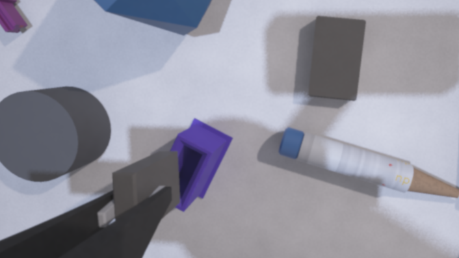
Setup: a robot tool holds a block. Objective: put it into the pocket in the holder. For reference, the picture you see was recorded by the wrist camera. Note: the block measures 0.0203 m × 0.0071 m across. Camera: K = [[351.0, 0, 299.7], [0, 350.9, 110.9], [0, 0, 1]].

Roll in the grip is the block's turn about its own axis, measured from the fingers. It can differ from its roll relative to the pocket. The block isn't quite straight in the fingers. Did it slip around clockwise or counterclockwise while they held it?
It slipped around counterclockwise, 2 degrees.

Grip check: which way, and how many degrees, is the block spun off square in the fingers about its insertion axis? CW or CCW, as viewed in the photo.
CCW 2°

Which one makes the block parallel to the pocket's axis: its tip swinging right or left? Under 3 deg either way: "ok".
ok

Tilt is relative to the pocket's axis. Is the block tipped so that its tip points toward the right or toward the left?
Its tip points toward the left.

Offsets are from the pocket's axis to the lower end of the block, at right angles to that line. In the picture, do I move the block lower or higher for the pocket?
Move it lower in the picture.

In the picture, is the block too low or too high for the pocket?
It's too high in the picture.

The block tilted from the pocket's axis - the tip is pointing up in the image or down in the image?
Down

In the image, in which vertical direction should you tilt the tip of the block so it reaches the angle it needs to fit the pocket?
Up

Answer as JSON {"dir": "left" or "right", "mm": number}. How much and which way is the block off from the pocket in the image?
{"dir": "left", "mm": 2}

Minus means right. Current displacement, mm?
2 mm

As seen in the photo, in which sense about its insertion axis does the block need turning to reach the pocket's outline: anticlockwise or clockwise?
clockwise

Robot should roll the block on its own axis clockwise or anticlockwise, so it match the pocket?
clockwise

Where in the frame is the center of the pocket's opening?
(180, 174)

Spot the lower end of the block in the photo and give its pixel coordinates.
(170, 176)

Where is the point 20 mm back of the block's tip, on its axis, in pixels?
(146, 192)

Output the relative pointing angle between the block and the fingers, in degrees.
7

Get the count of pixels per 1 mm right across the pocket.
2.4

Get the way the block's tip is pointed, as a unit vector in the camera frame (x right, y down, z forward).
[0.04, -0.09, 1.00]

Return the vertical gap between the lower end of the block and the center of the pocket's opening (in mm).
5

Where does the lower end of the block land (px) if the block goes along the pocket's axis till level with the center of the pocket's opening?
(176, 172)
